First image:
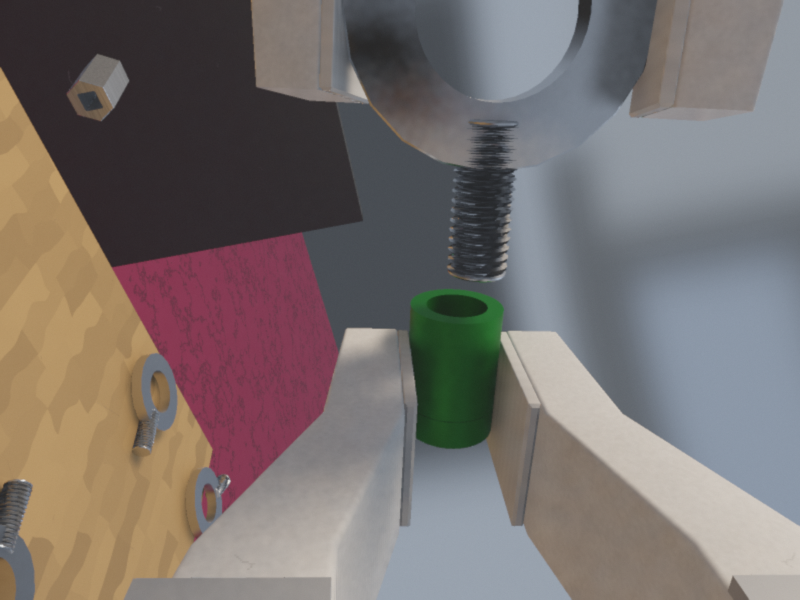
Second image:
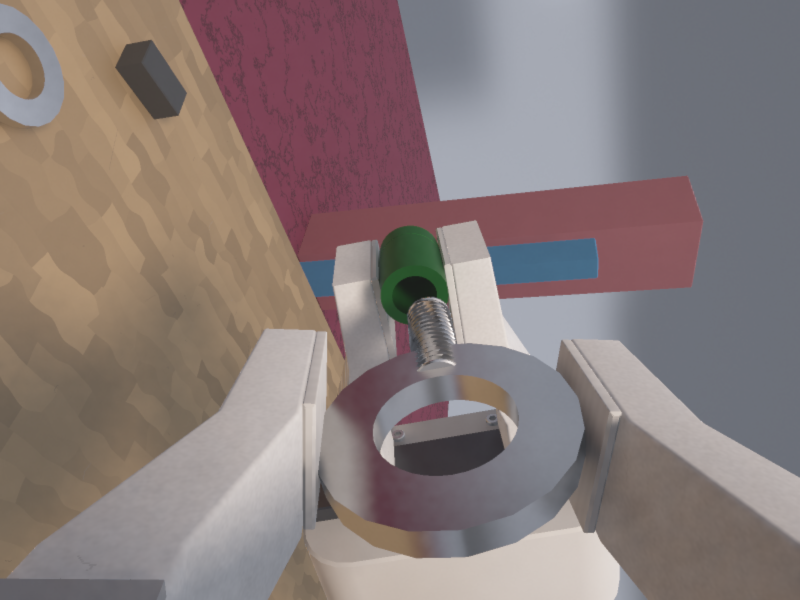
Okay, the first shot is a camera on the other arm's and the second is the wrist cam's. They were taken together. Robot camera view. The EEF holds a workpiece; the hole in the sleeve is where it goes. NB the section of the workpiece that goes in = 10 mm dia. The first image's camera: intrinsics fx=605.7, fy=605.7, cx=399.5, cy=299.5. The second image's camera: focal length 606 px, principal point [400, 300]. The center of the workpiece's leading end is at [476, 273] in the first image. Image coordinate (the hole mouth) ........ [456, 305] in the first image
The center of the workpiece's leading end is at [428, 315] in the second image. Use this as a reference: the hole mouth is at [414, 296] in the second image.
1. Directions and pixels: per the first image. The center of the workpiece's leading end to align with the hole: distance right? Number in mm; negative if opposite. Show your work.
Tip at [476, 273], hole at [456, 305]
Gap along the axis ≈ 6.6 mm
Pushed straight in, it lands at [473, 309]
Its miss has a component of 16.4 px right
Scale that way ≈ 5.87 px/mm
Offset = 16.4 / 5.87 = 2.8 mm
Answer: -2.8
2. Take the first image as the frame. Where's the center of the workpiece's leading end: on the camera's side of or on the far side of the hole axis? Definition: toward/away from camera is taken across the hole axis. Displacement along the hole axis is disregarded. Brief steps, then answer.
The first image: tip at [476, 273], hole at [456, 305]
The second image: tip at [428, 315], hole at [414, 296]
Let g be the gap along the axis, d the offset away from the first image's camera, and s the offset to the right in the first image
s ≈ 2.8 mm
In the first image it looks 5.6 mm out along the axis: 0.93 g + 0.37 d - 0.01 s = 5.6
In the second image it looks 4.7 mm out along the axis: 0.49 g - 0.87 d + 0.09 s = 4.7
Solving: g = 6.6 mm, d = -1.4 mm
Answer: camera's side
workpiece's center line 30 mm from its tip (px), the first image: [493, 81]
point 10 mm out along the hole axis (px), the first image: [461, 249]
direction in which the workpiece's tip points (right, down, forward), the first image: [-0.04, 0.93, 0.36]
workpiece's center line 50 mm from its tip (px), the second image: [454, 480]
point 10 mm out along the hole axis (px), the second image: [417, 318]
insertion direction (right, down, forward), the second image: [-0.04, -0.49, 0.87]
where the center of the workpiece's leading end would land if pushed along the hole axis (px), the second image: [426, 300]
